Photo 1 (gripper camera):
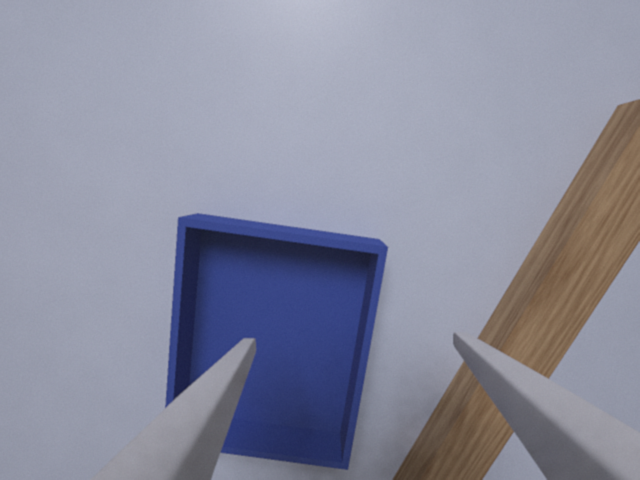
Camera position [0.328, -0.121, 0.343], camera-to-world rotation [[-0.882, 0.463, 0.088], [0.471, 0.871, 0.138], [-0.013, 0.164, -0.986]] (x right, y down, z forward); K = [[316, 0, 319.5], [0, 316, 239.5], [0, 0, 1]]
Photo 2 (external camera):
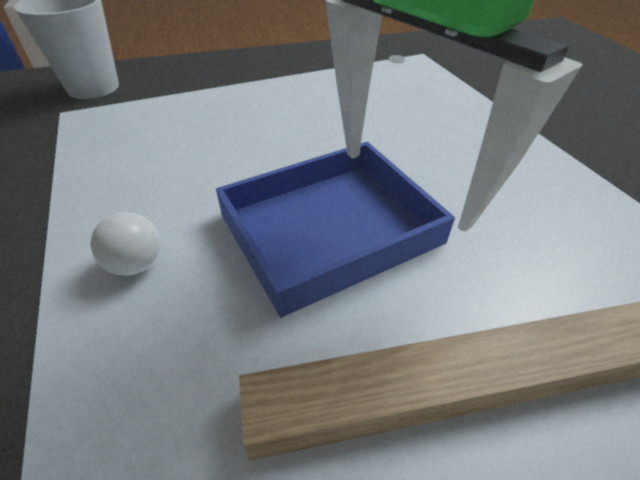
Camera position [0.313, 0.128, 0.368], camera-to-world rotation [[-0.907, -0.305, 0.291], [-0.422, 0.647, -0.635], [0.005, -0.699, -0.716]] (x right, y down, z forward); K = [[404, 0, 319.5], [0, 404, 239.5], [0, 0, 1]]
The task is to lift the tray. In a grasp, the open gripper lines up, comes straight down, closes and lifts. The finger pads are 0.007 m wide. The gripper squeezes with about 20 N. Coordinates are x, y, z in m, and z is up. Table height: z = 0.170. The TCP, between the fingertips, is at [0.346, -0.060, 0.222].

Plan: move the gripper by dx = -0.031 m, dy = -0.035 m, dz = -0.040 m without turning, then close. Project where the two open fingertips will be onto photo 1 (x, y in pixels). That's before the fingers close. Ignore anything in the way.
[289, 223] and [448, 217]

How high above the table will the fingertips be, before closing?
0.012 m

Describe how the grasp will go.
A finger hits the tray on the way in.

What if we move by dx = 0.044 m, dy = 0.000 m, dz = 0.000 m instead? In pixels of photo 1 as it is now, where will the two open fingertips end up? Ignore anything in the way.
[167, 388] and [357, 383]

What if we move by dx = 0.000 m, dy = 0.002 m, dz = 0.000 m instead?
[258, 348] and [455, 342]
